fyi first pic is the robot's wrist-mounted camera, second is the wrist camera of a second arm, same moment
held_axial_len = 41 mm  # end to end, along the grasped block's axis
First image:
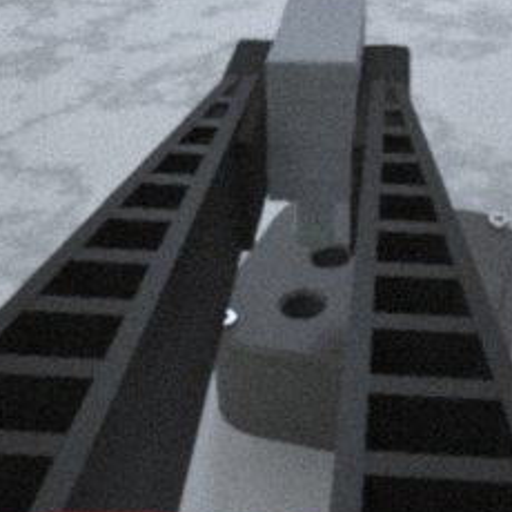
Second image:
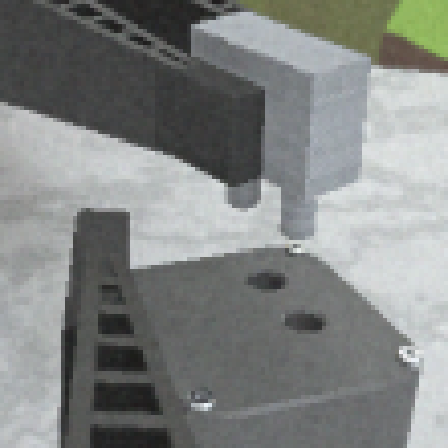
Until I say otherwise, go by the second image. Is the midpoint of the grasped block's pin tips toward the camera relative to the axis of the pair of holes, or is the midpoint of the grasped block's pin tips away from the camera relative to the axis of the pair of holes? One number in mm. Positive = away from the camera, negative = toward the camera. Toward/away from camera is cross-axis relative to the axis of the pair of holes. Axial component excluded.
2.4
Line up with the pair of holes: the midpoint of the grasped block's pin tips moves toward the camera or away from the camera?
toward
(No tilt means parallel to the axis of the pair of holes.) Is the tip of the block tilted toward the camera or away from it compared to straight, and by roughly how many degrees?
Away from the camera, 2°
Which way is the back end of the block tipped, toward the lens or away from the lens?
Toward the lens
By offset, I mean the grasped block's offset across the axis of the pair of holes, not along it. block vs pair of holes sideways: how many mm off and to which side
5.2 mm, left
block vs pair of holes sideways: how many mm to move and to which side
5.2 mm, right
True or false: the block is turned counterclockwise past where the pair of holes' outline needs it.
True
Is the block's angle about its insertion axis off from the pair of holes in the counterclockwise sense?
Yes.
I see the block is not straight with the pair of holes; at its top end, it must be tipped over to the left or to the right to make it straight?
It must be tipped to the right.
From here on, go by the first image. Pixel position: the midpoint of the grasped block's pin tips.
(319, 215)
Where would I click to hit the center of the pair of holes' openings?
(317, 278)
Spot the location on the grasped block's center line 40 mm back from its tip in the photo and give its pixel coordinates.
(321, 26)
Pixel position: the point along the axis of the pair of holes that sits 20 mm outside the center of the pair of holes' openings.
(311, 195)
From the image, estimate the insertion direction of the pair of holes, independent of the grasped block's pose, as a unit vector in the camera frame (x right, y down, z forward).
[0.04, 0.93, 0.36]
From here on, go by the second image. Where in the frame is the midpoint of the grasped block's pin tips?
(269, 217)
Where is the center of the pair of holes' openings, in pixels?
(284, 298)
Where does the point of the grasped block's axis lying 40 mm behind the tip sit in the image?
(276, 44)
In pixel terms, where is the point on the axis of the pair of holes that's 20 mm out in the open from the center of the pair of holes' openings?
(293, 219)
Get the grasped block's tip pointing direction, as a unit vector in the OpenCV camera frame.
[0.05, 0.88, 0.47]
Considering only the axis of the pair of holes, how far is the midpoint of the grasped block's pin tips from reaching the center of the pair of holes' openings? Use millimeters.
18.6 mm
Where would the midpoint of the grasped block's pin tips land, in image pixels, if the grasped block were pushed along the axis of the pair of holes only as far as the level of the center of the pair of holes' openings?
(261, 290)
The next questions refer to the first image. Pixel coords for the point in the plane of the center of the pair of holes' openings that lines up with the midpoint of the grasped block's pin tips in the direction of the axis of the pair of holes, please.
(324, 293)
